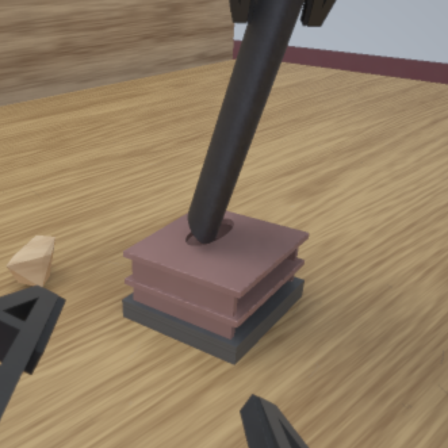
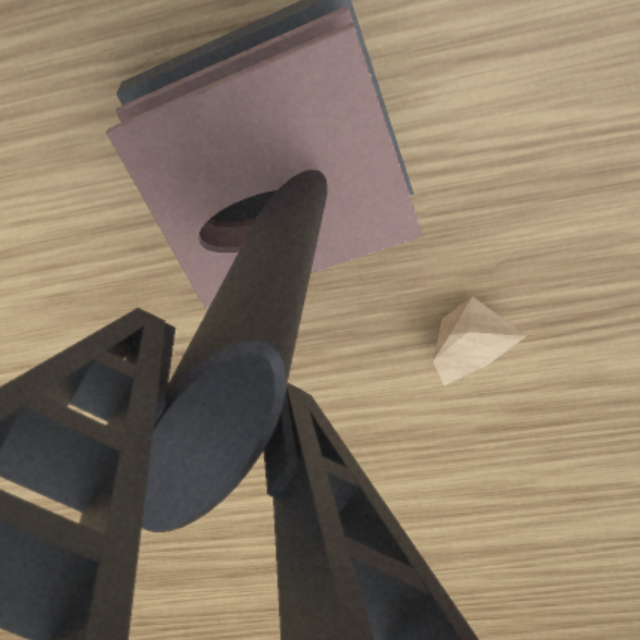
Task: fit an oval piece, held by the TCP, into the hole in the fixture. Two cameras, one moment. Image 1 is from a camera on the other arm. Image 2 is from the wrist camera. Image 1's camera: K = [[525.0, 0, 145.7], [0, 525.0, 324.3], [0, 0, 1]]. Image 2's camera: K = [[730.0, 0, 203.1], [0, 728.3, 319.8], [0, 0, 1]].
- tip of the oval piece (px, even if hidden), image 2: (284,225)
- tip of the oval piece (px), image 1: (202,223)
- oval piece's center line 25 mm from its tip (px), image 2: (274,252)

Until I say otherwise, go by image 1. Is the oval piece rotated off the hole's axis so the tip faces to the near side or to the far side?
far side
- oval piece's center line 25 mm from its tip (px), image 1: (217,177)
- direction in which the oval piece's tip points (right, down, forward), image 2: [0.20, -0.38, 0.90]
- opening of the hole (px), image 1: (210,231)
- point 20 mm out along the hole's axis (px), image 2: (256,260)
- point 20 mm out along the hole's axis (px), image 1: (212,192)
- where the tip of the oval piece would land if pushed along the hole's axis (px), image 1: (201,237)

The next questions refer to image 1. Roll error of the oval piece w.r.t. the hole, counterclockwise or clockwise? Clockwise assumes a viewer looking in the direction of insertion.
counterclockwise

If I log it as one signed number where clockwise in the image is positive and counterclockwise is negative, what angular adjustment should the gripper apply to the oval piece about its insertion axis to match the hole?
37°

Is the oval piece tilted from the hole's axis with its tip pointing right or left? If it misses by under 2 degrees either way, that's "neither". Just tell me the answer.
left

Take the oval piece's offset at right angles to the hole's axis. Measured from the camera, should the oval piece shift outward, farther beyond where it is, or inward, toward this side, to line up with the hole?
Outward
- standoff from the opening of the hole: 7.1 mm

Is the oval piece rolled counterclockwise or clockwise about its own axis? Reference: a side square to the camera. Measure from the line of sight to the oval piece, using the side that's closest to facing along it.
counterclockwise
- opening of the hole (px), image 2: (257,221)
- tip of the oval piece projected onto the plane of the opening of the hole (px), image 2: (284,212)

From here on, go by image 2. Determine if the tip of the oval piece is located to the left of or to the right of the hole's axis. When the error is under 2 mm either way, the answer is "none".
right

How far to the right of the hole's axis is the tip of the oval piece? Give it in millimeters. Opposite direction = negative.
7.4

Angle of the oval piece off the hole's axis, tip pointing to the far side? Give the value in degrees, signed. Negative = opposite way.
15

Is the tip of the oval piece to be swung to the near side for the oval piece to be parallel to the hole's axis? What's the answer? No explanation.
yes
